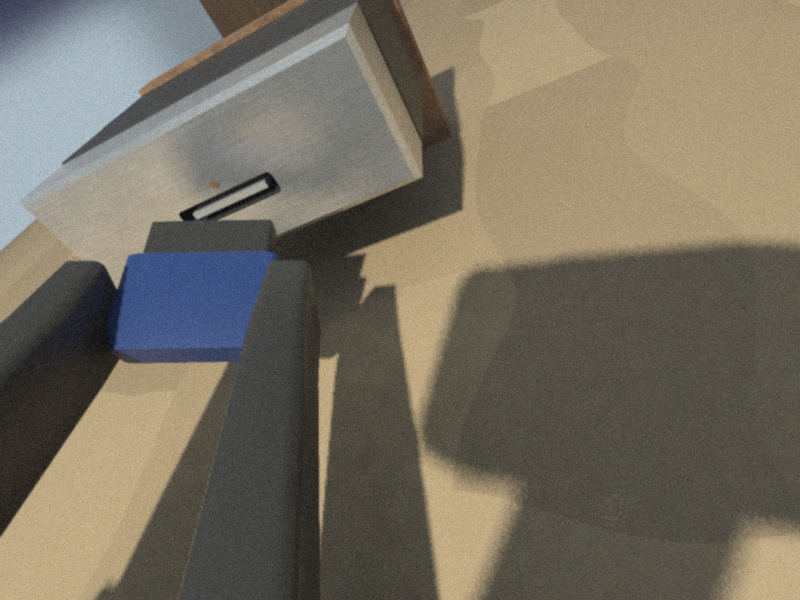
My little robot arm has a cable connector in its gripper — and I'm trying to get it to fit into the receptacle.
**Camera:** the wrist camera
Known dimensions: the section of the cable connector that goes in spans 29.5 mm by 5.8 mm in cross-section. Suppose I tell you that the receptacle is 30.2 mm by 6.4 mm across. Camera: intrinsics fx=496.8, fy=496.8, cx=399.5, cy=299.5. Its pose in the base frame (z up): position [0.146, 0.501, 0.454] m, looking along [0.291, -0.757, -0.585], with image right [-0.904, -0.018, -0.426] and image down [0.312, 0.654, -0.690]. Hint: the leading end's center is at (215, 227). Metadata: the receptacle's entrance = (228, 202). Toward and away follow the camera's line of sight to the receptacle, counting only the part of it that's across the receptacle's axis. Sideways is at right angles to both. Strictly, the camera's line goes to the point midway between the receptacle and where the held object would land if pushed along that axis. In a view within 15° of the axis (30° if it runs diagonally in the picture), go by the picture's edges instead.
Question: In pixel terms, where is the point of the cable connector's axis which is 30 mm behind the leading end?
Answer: (190, 336)
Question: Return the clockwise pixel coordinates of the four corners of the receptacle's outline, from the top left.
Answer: (176, 213), (268, 170), (283, 191), (192, 231)
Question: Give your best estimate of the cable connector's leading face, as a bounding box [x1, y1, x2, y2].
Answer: [150, 218, 277, 235]
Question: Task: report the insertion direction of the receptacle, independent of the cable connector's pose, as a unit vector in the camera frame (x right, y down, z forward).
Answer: [0.02, -0.65, 0.76]
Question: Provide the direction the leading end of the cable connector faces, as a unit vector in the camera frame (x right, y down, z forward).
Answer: [-0.01, -0.87, 0.50]
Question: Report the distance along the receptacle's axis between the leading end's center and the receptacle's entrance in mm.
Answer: 11.9 mm
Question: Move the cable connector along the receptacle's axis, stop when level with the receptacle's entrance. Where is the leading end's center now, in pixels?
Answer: (228, 202)
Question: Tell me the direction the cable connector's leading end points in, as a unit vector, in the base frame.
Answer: [-0.12, -0.94, 0.31]
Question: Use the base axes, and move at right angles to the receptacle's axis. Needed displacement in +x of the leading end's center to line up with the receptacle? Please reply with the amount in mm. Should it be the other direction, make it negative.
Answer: -0.1
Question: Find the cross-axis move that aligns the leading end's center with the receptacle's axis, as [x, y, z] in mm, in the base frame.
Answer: [-0.1, 0.0, 0.0]
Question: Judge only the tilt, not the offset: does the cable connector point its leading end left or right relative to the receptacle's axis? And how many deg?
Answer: Left, 12°
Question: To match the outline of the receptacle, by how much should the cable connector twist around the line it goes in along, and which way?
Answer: Anticlockwise, 24°.
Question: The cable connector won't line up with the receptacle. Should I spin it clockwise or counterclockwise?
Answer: Spin it 24° counterclockwise.
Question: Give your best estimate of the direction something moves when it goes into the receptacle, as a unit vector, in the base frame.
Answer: [0.00, -1.00, 0.00]
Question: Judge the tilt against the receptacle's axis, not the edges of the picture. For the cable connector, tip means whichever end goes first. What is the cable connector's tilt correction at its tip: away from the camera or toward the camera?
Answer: The tip needs 15° away from the camera.
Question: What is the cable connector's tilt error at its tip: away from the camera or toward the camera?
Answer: The tip is off by 15° toward the camera.
